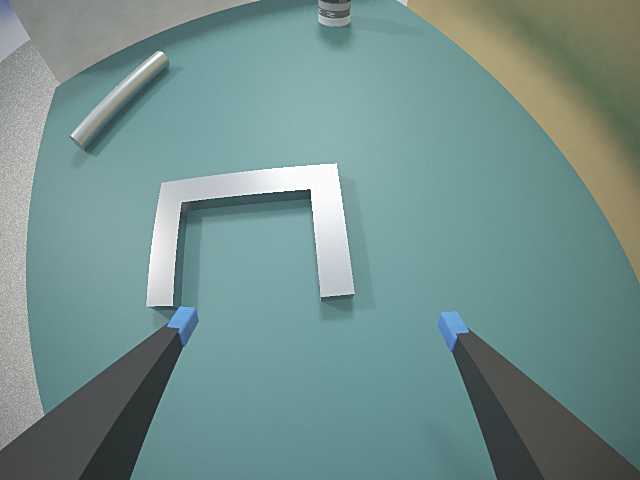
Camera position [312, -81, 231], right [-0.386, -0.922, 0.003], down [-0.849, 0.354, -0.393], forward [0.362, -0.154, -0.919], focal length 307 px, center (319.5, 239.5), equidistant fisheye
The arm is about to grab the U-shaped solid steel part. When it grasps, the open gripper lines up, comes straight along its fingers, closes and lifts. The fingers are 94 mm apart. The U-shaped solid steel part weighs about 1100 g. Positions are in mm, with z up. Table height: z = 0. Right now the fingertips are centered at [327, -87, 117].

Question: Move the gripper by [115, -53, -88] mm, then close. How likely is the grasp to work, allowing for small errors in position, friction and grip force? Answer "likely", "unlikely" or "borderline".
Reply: unlikely
